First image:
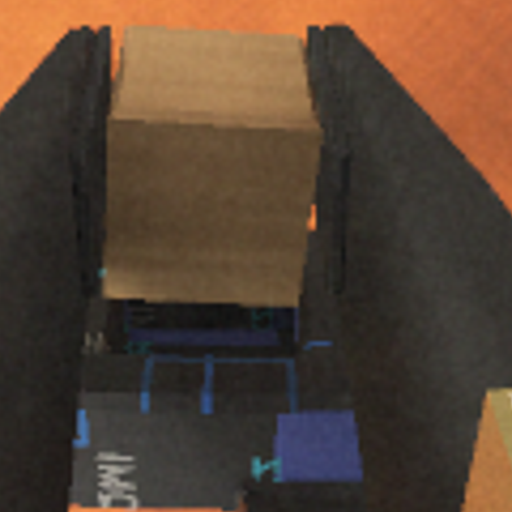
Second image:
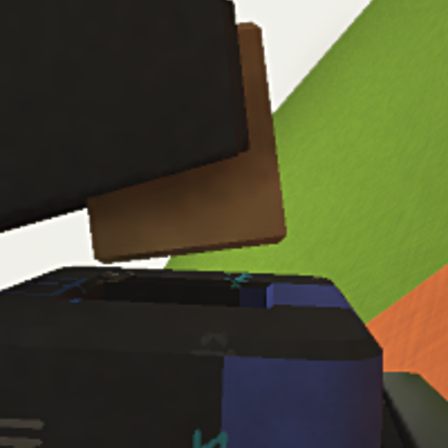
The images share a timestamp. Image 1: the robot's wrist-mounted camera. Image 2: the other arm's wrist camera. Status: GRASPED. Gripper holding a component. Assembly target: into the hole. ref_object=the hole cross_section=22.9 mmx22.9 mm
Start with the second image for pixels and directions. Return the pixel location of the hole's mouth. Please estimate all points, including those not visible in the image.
(175, 289)

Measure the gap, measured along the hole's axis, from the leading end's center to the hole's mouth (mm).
6.1 mm

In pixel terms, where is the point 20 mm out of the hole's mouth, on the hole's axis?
(182, 131)

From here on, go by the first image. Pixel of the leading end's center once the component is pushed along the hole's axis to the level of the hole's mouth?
(202, 292)

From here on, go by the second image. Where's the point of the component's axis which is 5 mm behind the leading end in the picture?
(191, 202)

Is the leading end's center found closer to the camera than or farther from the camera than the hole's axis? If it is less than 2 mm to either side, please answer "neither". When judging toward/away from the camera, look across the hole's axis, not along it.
neither

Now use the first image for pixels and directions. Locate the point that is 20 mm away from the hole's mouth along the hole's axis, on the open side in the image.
(206, 155)

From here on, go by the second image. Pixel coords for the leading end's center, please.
(196, 241)

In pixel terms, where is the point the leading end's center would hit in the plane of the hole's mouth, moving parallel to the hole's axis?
(194, 289)

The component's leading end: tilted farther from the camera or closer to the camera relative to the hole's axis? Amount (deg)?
Farther, 4°

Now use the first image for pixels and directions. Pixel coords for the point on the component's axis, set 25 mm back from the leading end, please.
(215, 73)

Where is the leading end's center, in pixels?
(201, 250)

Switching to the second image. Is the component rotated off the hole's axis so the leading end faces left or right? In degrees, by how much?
Right, 9°

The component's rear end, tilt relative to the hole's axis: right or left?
Left

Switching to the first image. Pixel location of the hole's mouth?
(208, 301)
